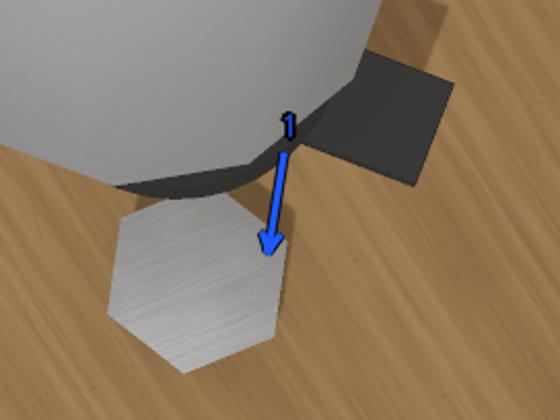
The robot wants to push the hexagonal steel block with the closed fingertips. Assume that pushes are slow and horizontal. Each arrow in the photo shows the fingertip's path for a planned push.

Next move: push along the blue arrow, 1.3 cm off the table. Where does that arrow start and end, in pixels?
From [283, 154] to [268, 251]

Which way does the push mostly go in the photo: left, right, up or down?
down

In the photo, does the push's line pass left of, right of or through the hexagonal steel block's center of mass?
Right of it

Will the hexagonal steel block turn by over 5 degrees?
Yes
